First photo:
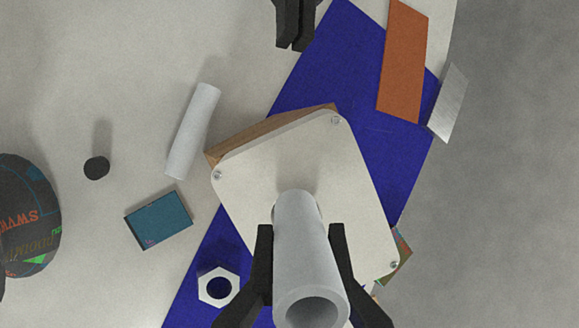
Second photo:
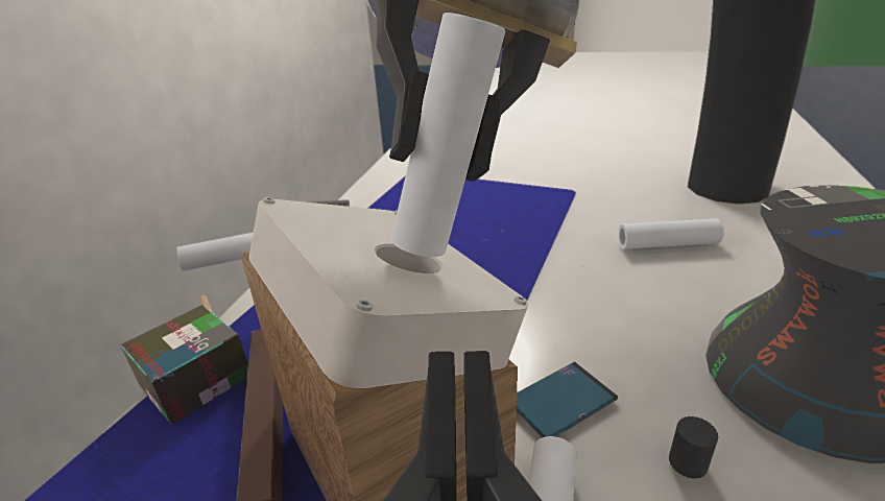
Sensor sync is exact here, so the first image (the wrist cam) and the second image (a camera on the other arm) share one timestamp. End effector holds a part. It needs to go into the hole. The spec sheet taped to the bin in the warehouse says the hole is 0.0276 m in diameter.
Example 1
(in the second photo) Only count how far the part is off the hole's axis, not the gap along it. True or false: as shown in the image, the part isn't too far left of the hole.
True
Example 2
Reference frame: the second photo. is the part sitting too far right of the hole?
yes
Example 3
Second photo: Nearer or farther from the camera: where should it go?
farther
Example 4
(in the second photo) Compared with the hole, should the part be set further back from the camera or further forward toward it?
Further back
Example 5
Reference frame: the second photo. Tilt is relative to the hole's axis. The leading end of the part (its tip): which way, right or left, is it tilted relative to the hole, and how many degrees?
Right, 2°
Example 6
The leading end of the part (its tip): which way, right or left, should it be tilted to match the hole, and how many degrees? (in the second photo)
Left, 2°
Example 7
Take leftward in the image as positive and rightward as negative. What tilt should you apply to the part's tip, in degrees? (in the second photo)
2°
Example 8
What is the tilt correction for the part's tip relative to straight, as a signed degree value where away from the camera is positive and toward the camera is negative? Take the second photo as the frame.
-2°
